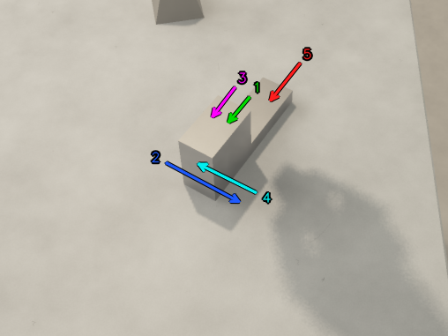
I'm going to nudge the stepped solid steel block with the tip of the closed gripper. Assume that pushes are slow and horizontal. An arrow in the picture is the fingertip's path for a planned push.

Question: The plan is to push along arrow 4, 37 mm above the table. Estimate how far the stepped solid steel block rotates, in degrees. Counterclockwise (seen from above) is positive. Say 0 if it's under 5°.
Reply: -20
